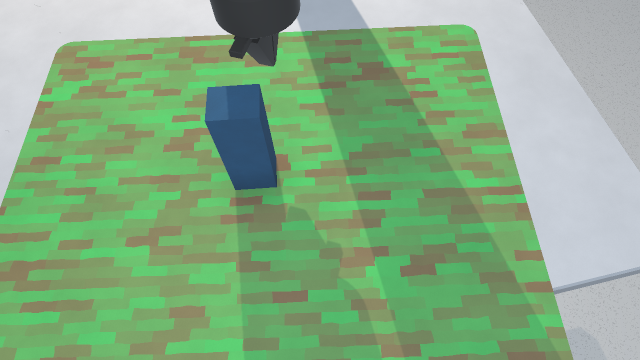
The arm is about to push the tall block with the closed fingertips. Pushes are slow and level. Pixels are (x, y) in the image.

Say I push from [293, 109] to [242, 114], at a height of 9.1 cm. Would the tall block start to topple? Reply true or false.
true
